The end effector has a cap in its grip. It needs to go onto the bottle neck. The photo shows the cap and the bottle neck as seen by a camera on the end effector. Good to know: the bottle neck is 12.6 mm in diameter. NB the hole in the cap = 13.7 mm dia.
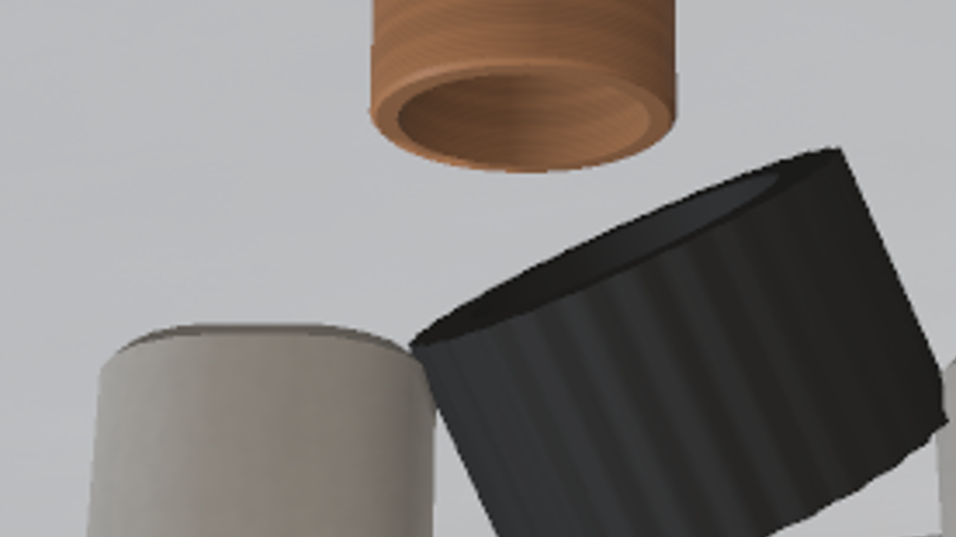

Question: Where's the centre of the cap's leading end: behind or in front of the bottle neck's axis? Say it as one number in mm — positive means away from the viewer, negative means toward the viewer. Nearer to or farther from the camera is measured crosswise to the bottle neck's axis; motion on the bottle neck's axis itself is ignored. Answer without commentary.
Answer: -0.3
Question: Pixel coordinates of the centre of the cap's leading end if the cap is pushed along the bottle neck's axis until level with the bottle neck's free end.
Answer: (622, 119)
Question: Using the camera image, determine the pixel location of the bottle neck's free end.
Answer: (523, 121)
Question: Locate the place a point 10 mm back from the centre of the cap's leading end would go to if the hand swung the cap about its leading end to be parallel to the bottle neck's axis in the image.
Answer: (625, 488)
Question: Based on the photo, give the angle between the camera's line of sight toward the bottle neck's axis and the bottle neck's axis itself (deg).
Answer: 69
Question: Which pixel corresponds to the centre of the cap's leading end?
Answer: (623, 245)
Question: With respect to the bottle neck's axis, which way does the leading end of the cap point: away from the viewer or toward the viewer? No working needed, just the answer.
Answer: toward
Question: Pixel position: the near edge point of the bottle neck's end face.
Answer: (520, 62)
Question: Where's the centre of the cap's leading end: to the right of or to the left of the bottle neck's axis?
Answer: right
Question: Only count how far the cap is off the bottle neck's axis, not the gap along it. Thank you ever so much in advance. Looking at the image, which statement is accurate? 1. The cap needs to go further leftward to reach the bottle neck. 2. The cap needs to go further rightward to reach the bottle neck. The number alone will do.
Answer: 1
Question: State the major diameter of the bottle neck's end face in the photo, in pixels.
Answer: 306
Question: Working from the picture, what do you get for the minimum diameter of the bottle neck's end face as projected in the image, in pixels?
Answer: 112
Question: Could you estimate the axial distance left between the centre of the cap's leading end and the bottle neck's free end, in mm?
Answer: 5.5
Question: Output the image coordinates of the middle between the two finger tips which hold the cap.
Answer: (684, 365)
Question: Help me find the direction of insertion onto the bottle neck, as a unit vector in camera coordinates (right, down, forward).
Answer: [0.00, -0.95, 0.33]
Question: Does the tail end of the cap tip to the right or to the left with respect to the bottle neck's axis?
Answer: right
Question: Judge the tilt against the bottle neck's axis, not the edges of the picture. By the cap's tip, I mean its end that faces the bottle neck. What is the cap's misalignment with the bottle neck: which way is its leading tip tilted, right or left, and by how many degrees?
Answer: Left, 24 degrees
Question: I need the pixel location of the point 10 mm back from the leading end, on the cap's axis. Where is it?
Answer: (725, 468)
